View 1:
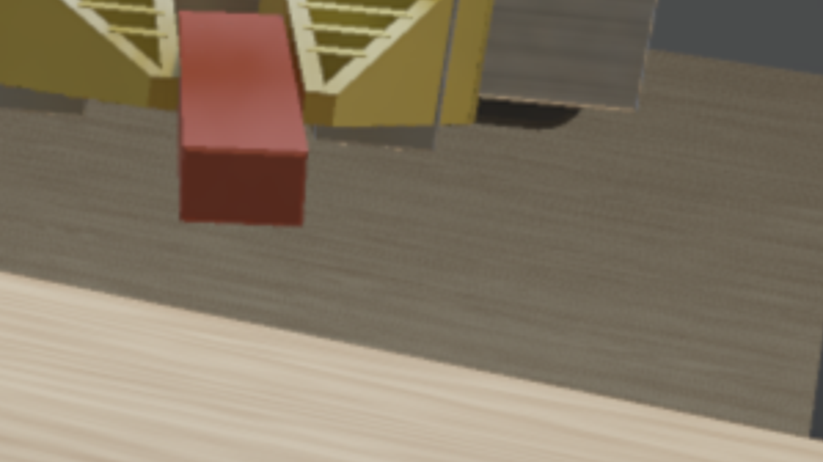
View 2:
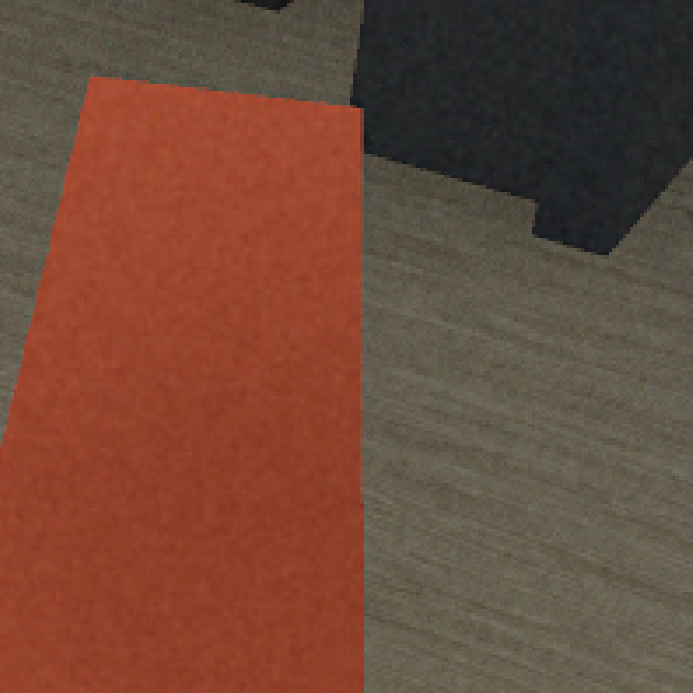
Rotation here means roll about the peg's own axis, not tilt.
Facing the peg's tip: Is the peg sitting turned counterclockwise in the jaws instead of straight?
yes
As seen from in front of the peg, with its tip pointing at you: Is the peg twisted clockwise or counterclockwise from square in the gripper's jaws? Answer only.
counterclockwise
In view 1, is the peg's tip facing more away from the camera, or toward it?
toward
